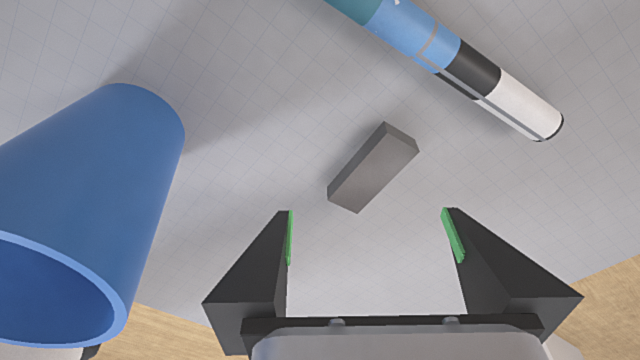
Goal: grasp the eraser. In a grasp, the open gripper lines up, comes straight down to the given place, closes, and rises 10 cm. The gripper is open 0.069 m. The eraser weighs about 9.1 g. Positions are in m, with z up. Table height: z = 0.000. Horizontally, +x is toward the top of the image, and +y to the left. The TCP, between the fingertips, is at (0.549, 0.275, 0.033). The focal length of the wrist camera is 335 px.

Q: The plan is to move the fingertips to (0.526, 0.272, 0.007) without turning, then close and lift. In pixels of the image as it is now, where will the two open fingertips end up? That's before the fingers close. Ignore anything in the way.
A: (303, 209) and (424, 207)

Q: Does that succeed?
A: No.

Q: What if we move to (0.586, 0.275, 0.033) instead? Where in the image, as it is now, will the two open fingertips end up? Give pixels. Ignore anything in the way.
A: (288, 148) and (462, 144)

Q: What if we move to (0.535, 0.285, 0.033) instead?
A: (274, 234) and (414, 231)

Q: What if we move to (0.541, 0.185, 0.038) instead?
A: (485, 230) and (632, 227)

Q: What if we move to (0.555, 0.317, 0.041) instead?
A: (196, 216) and (354, 213)
